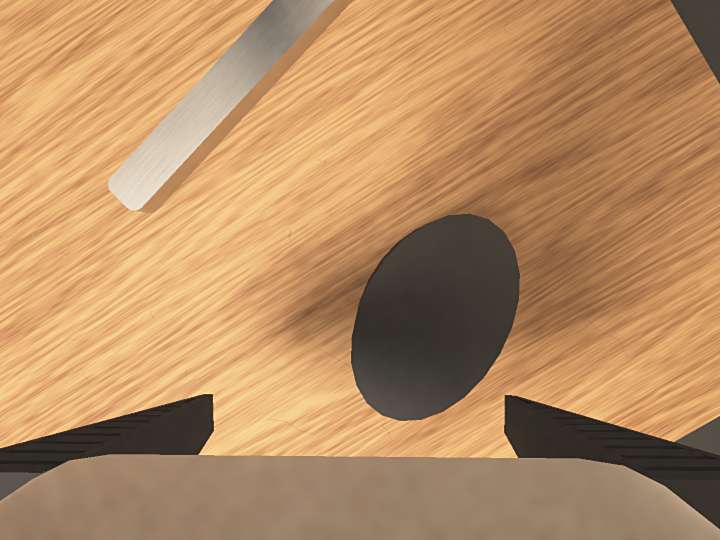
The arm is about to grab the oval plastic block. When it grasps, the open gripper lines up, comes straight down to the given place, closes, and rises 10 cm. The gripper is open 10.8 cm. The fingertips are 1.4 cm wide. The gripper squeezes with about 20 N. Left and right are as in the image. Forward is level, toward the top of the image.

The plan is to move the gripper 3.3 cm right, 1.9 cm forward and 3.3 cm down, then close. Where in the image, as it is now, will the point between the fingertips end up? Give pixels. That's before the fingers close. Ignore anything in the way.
[430, 341]

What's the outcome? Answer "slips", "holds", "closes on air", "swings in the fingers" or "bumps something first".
holds

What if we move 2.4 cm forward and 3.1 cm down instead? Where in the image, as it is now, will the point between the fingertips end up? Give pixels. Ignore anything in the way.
[359, 330]

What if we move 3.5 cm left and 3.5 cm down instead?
[285, 378]
